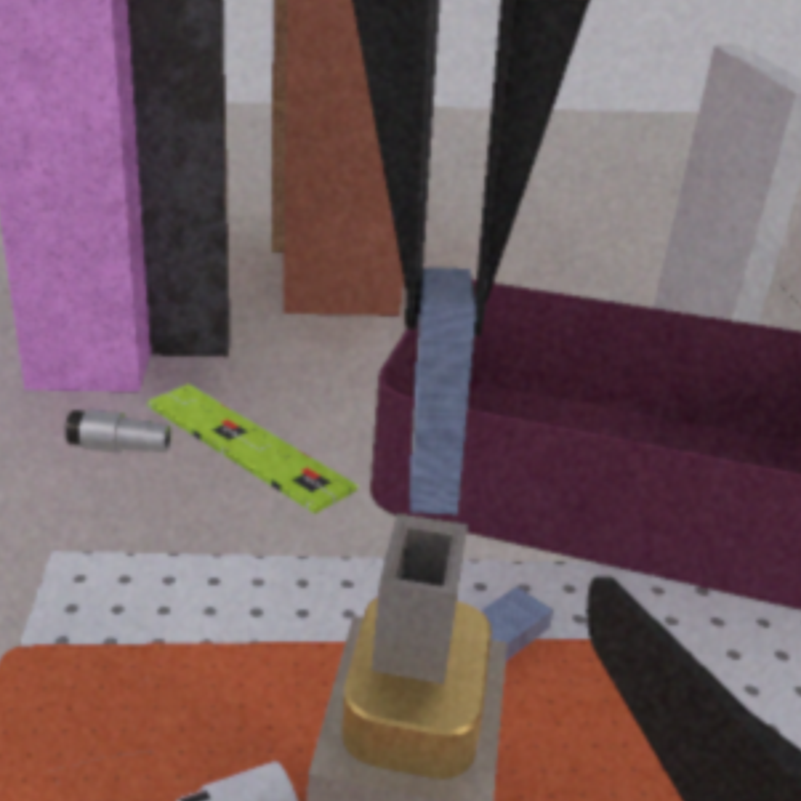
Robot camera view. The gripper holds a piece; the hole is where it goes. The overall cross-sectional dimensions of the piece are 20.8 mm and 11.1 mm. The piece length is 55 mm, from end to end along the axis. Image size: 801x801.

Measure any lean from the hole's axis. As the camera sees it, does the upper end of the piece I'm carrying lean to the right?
No

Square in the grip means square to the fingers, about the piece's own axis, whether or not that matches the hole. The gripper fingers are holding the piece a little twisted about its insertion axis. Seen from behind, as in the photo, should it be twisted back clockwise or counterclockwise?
Clockwise

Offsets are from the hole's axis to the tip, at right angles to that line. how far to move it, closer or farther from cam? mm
closer, 7 mm

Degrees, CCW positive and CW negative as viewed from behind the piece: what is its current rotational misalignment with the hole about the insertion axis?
7.7°

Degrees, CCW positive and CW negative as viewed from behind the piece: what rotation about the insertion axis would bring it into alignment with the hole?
-7.7°
